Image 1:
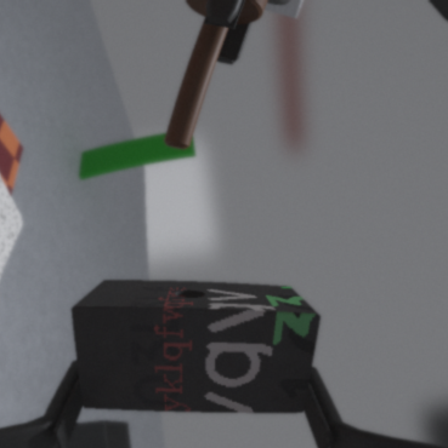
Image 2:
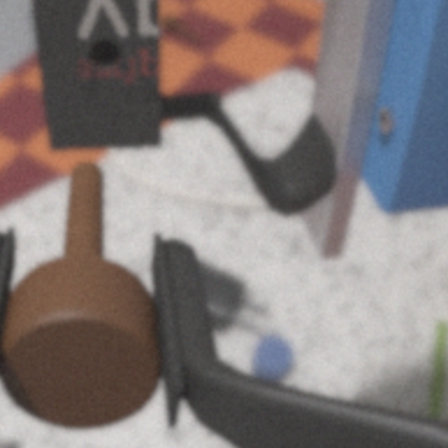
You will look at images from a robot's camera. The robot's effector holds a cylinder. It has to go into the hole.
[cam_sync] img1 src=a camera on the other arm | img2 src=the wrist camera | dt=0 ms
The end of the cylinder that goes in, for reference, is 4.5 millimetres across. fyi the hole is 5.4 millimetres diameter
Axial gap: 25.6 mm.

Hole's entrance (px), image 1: (190, 293)
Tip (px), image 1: (175, 147)
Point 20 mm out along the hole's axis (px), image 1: (195, 178)
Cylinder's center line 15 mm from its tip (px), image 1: (199, 69)
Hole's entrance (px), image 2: (105, 55)
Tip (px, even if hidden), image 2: (87, 174)
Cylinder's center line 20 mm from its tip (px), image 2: (83, 260)
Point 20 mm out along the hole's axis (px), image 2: (99, 125)
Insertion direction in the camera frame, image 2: [-0.01, -0.68, 0.74]
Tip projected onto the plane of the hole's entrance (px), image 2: (96, 75)
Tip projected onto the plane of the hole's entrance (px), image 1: (169, 291)

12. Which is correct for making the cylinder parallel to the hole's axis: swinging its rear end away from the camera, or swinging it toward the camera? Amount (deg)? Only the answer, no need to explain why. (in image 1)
Away, 4 degrees

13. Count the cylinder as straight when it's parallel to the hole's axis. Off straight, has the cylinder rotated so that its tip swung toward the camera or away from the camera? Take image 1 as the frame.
Away from the camera

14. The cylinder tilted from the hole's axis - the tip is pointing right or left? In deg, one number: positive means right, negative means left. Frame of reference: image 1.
-11

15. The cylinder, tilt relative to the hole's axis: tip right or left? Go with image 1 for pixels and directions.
Left

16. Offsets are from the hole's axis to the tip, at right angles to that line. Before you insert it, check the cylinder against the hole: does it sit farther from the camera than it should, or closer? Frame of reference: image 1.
Farther

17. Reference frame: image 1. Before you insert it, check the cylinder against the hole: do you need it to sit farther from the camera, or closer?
Closer

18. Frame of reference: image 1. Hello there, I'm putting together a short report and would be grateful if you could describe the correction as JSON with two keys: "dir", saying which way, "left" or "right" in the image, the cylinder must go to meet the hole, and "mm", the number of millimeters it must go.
{"dir": "right", "mm": 4}

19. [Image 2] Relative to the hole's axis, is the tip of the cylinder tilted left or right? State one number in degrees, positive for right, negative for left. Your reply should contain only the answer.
-1
